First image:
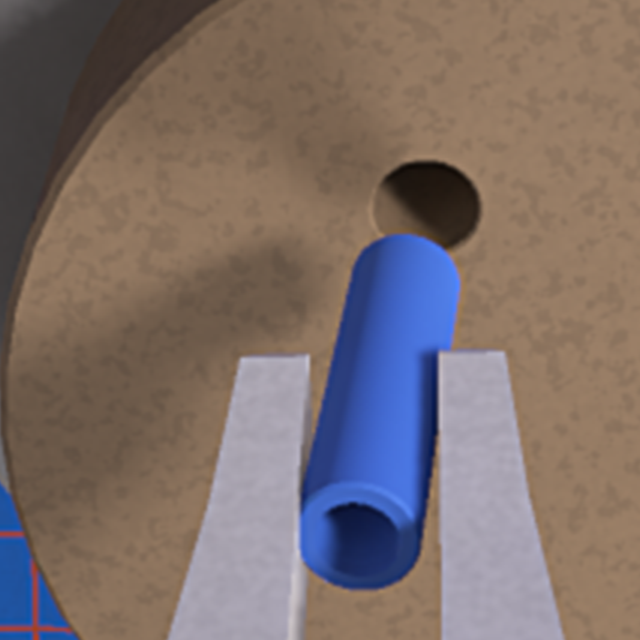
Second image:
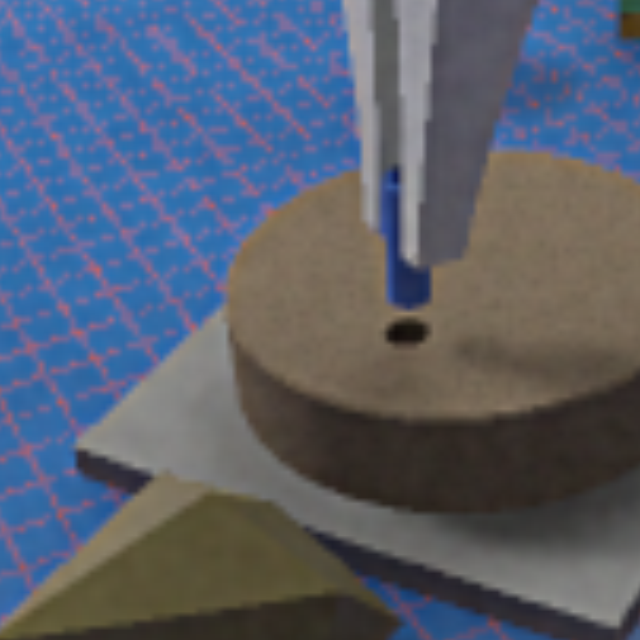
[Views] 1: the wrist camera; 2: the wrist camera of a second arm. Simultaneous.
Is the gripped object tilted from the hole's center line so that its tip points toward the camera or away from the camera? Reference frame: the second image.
Away
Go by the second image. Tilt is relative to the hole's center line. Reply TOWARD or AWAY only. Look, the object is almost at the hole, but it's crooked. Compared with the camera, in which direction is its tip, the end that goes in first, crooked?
AWAY
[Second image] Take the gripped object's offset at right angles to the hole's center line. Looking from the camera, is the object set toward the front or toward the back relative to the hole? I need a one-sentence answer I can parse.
It is set toward the front.
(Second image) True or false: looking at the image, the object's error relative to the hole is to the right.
True
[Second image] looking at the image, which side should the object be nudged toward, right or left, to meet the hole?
left
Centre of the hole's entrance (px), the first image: (425, 209)
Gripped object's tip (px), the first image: (405, 282)
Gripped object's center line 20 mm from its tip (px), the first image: (366, 489)
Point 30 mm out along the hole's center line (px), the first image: (426, 511)
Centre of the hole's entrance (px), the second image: (407, 331)
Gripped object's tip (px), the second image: (409, 295)
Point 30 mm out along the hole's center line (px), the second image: (394, 178)
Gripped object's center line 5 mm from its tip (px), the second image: (409, 271)
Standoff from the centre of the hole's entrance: 8.2 mm
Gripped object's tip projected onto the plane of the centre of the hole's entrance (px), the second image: (412, 335)
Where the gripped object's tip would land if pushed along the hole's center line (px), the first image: (406, 211)
